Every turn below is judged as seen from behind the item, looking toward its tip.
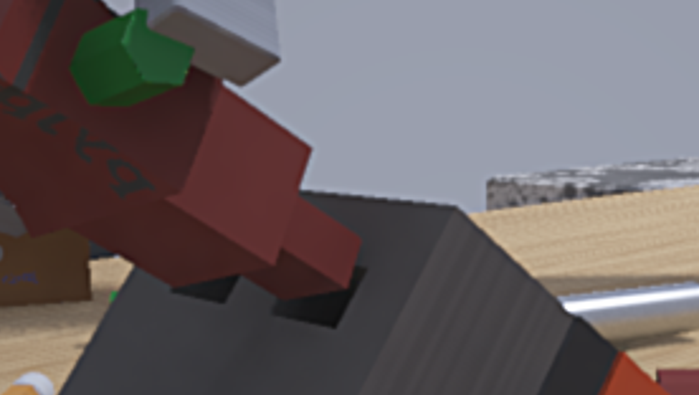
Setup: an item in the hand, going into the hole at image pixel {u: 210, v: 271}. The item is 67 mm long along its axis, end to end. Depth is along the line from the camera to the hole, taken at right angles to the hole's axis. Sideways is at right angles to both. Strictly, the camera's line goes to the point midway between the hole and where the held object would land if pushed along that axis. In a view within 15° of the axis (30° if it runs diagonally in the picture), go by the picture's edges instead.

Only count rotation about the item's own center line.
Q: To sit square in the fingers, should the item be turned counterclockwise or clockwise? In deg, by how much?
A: Counterclockwise, 17 degrees
